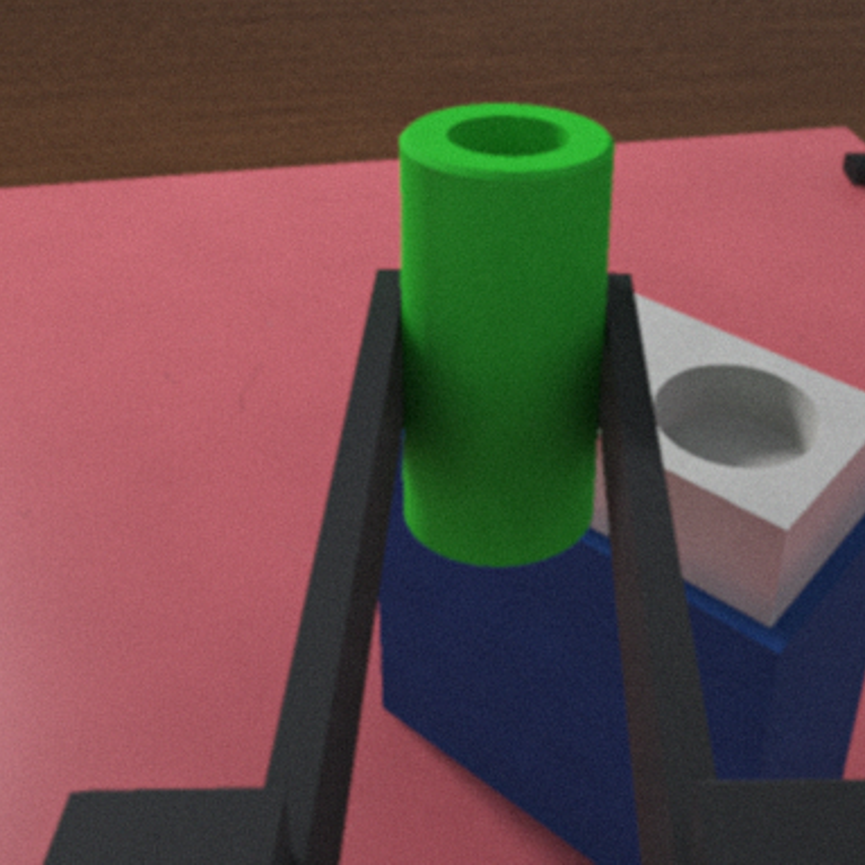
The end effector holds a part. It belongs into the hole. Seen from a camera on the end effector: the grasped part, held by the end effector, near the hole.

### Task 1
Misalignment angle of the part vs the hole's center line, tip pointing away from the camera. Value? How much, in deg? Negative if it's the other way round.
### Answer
-5
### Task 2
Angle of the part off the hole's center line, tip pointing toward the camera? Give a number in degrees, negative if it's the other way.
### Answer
+5
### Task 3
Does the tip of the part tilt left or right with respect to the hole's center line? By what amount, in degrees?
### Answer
Right, 1 degree
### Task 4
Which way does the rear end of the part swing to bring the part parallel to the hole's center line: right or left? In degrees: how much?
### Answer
Right, 1 degree
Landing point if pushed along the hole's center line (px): [499, 524]
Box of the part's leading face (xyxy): [404, 451, 593, 566]
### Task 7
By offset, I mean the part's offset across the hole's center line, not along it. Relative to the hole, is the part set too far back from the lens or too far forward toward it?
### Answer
Too far forward toward the lens, 29.5 mm.
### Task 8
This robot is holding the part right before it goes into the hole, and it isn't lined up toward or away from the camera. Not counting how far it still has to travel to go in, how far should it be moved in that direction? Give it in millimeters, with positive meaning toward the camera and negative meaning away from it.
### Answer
-29.5 mm
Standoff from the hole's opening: 0.0035 m
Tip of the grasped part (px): [499, 504]
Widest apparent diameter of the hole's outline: 170 px
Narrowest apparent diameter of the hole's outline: 101 px
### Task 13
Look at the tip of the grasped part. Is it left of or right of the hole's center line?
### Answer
Left
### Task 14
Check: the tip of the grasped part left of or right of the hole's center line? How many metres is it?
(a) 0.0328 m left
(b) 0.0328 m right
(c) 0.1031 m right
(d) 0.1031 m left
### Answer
a
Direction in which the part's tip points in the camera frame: [-0.05, 0.92, 0.38]
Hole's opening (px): [736, 413]
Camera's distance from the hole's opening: 19.4 cm
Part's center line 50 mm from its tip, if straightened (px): [507, 168]
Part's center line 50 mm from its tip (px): [508, 152]
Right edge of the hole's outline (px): [821, 420]
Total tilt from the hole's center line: 5 degrees
